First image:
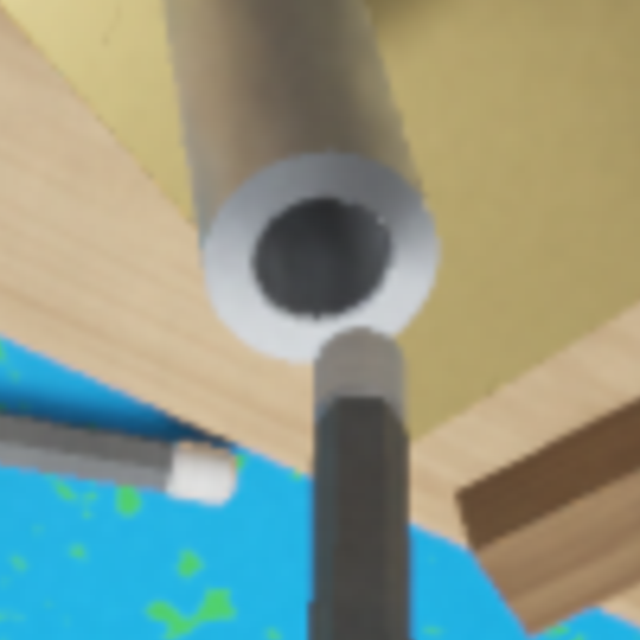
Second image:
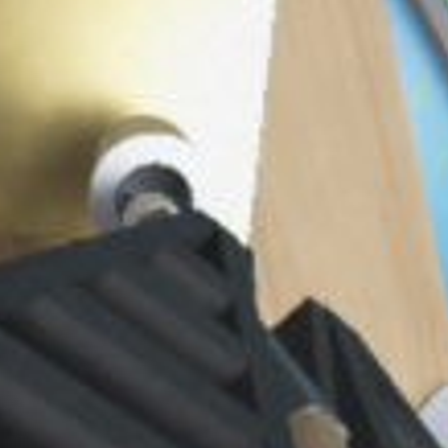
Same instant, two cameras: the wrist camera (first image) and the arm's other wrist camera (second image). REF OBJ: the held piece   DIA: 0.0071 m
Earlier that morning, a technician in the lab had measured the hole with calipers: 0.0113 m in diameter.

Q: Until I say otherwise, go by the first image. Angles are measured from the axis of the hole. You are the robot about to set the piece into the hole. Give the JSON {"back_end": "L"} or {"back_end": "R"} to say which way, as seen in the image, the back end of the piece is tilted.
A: {"back_end": "L"}
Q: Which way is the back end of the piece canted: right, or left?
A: It's canted left.
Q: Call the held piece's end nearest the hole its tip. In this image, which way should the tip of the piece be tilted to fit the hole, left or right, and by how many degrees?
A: Left, 8 degrees
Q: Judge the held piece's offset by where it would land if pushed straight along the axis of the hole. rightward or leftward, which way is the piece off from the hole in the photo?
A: rightward
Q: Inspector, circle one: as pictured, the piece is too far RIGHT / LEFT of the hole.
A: Right
